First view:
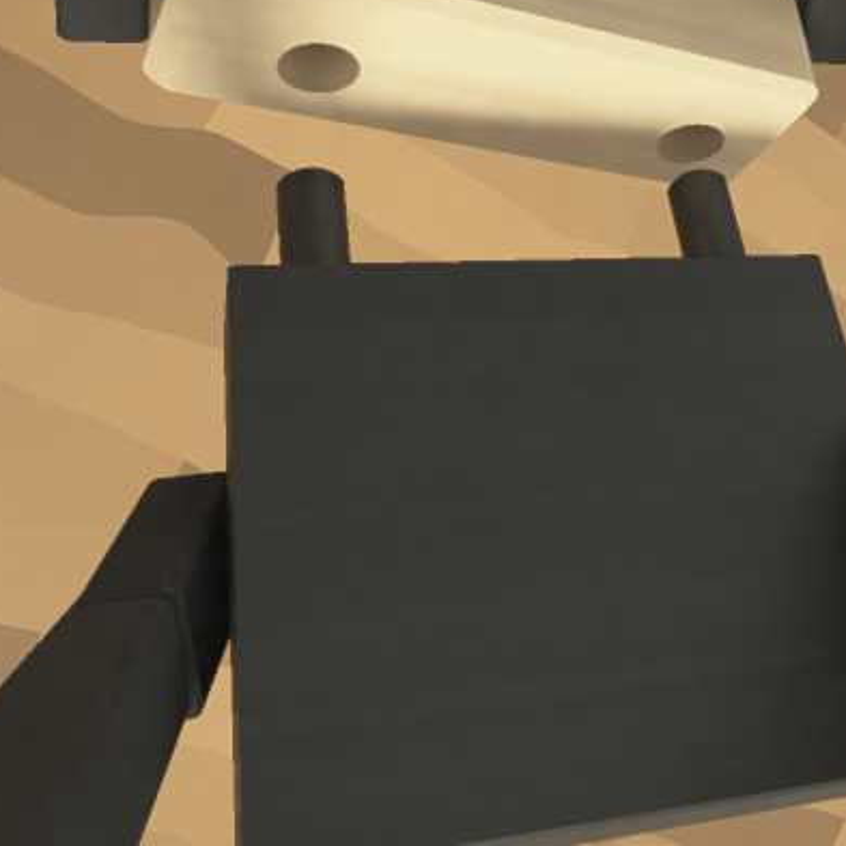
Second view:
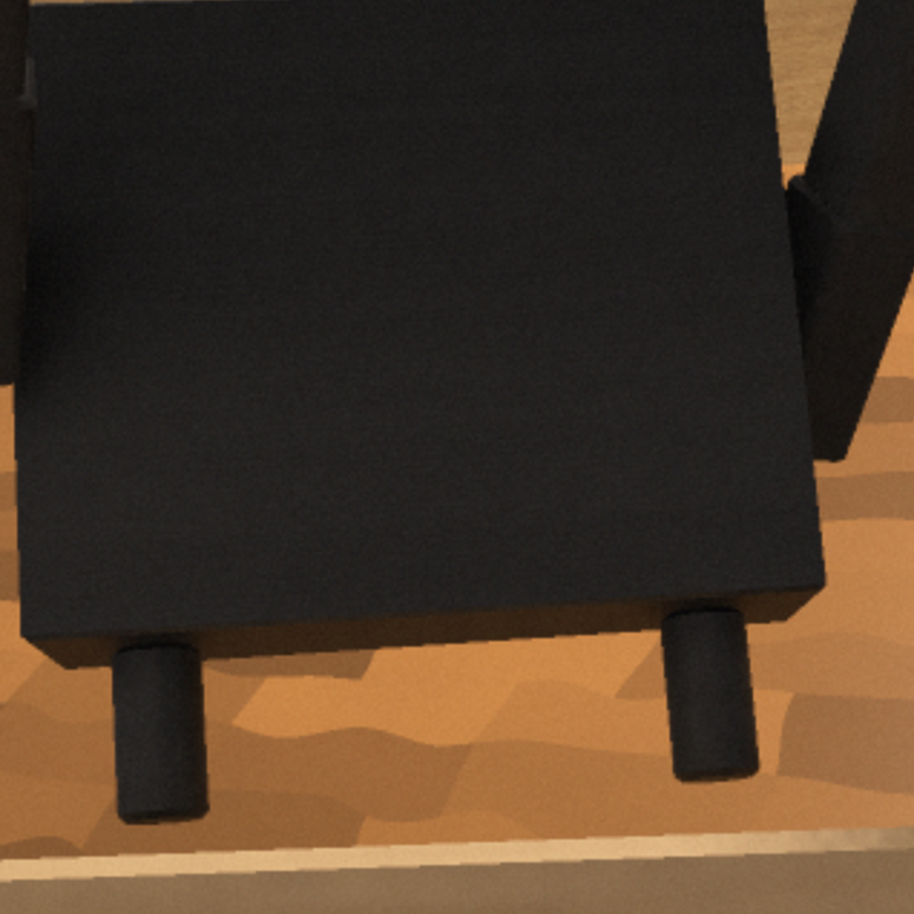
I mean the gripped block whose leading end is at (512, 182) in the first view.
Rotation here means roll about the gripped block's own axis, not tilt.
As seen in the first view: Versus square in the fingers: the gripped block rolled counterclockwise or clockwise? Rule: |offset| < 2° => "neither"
clockwise

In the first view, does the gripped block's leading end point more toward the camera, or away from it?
away

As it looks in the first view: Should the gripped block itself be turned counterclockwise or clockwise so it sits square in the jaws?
counterclockwise

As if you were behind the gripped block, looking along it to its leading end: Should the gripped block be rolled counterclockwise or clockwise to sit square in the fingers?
counterclockwise

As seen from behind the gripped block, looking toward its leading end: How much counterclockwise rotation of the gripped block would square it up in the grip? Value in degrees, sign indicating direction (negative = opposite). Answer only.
16
